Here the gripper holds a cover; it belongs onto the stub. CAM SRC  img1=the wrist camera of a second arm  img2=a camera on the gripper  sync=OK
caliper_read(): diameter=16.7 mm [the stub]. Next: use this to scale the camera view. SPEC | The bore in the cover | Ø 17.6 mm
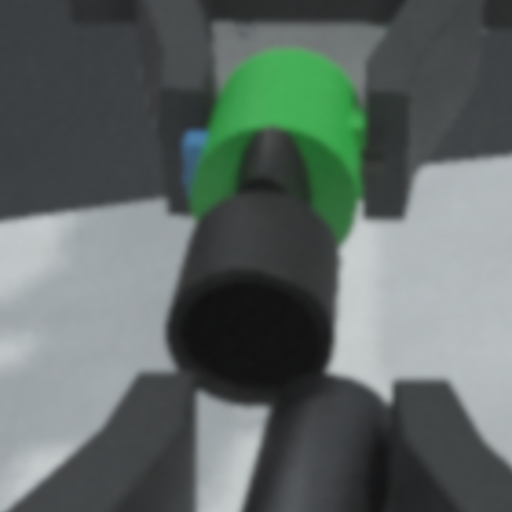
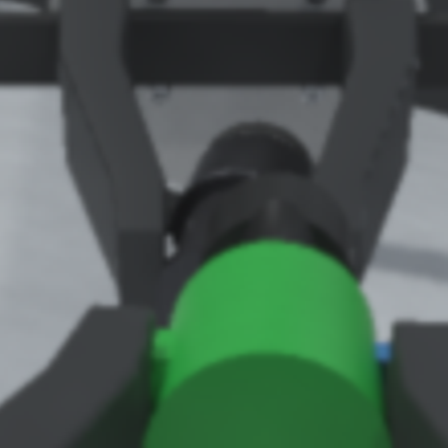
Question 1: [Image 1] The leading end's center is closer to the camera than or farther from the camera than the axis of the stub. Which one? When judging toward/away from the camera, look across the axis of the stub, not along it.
closer

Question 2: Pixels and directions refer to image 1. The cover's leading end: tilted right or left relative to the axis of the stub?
right

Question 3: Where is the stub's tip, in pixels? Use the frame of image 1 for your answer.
(331, 425)

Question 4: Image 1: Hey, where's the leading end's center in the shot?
(249, 341)

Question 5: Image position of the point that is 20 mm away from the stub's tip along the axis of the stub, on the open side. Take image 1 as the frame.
(349, 337)

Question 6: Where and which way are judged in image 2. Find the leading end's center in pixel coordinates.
(278, 240)

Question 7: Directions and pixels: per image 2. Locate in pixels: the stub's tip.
(207, 302)

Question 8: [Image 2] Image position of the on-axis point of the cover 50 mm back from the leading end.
(271, 388)

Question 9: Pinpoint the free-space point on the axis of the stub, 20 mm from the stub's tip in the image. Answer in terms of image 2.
(185, 357)

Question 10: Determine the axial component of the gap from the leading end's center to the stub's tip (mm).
1.0 mm

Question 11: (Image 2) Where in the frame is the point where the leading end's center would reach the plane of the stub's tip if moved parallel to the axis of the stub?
(278, 238)

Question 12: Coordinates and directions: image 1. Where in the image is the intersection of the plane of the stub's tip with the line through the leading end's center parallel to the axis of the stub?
(247, 346)

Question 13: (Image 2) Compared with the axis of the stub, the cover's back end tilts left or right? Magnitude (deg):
right, 5°

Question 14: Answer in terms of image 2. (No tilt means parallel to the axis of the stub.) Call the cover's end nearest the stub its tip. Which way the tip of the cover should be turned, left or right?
It should be turned to the right.
